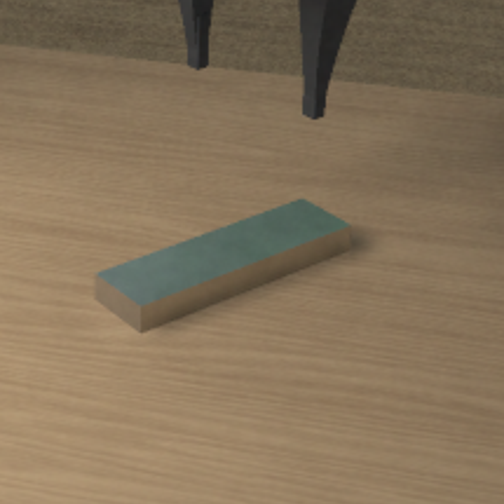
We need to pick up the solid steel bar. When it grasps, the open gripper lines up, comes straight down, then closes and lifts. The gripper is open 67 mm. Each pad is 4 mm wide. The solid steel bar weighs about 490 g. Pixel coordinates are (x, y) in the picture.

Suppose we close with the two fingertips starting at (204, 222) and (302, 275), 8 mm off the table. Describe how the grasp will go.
It's held firmly, and lifts cleanly.
